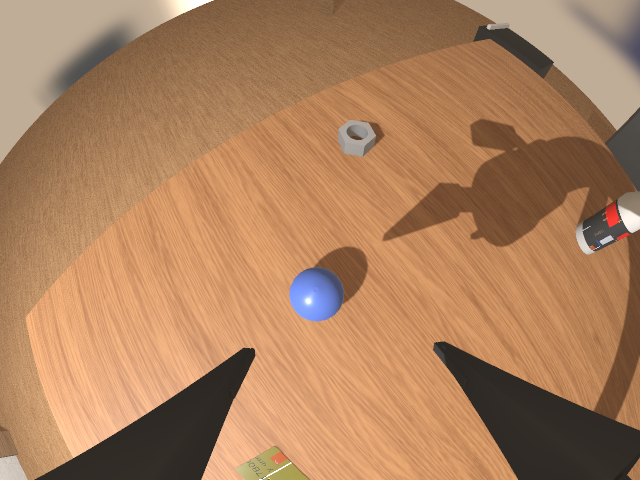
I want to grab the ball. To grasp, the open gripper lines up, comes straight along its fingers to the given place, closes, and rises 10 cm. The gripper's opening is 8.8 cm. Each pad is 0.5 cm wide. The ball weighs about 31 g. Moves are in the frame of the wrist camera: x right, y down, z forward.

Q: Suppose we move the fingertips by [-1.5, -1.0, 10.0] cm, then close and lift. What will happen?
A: It's held firmly, and lifts cleanly.

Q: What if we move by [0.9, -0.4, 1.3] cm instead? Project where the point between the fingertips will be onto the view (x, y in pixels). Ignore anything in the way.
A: [361, 336]

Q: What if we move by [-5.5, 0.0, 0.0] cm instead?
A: [233, 349]

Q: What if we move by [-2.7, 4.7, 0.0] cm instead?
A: [292, 427]

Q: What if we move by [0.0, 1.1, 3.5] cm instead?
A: [340, 346]
